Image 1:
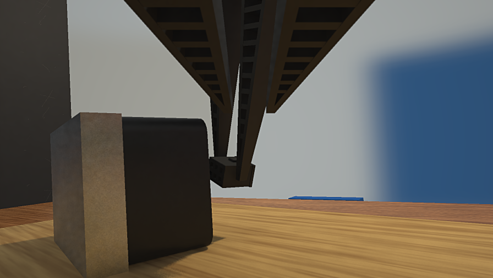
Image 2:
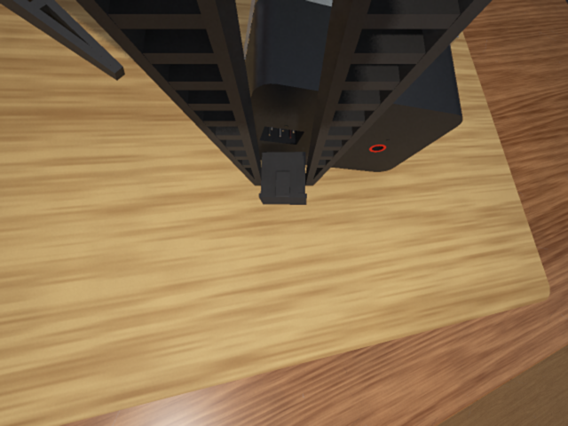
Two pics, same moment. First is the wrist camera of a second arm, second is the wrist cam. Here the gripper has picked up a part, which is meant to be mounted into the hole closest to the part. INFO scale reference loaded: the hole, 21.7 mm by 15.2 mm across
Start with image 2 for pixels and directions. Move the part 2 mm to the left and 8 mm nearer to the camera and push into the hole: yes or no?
No. That move goes the wrong way. Tilt the part's rear end 2.8 degrees nearer to the camera, pivoting on its leading end. Roll it 17.7 degrees clockwise, as seen from its rear end. Move the part 2 mm to the left and 8 mm further from the camera. Then slide it straight in.
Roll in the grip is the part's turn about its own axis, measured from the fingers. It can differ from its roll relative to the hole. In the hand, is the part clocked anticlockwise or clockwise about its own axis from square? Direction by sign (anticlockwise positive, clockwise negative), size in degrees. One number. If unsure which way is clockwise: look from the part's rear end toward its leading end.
3.5
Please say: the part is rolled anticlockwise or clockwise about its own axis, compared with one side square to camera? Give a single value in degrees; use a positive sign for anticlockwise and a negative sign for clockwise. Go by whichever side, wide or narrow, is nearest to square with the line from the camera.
3.9
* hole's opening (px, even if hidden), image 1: (193, 187)
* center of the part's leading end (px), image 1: (215, 171)
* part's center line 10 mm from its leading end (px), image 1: (228, 171)
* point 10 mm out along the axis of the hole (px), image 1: (207, 185)
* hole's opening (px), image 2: (281, 136)
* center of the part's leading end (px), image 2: (284, 157)
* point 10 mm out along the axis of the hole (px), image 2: (281, 152)
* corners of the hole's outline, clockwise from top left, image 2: (264, 126), (304, 131), (296, 144), (259, 140)
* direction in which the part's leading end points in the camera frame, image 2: [0.02, -0.98, 0.20]
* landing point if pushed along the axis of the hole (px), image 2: (284, 128)
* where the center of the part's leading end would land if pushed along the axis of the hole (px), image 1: (192, 173)
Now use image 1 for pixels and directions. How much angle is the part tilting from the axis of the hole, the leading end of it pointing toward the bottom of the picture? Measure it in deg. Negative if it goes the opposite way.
-3.0
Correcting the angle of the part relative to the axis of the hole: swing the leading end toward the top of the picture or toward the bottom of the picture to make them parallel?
down
